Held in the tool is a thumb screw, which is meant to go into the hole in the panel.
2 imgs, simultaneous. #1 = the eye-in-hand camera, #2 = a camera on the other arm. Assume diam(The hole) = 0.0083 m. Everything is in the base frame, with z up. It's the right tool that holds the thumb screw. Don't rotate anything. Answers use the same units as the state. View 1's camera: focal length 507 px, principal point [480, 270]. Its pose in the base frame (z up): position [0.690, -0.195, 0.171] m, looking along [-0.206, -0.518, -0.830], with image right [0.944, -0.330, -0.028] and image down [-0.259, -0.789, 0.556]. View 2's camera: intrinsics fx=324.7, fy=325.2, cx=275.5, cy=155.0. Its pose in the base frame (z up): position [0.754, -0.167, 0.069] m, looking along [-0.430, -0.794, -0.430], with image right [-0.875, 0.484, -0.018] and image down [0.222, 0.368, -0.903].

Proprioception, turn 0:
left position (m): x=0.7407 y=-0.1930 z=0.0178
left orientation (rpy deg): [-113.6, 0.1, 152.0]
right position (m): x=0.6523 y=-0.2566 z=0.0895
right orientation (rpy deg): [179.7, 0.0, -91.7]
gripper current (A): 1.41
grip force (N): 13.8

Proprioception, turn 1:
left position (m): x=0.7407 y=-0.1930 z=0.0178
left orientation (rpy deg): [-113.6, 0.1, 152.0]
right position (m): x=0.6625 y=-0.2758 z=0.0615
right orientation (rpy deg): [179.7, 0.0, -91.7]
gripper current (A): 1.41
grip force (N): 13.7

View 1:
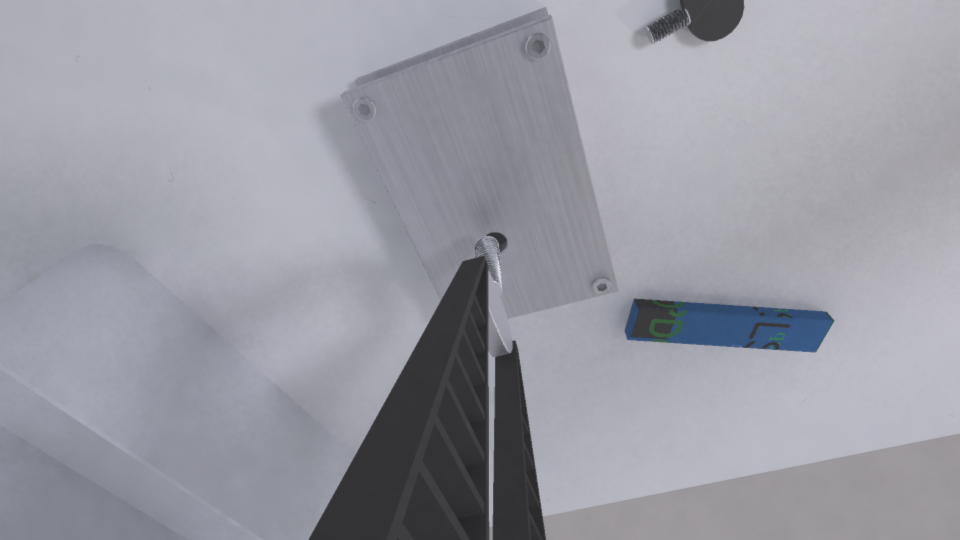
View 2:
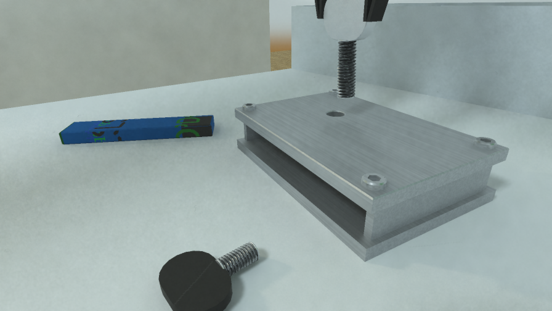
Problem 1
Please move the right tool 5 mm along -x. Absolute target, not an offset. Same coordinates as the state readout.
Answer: x=0.6575 y=-0.2758 z=0.0615
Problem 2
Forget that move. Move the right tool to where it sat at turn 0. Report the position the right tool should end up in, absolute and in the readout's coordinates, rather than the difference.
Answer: x=0.6523 y=-0.2566 z=0.0895
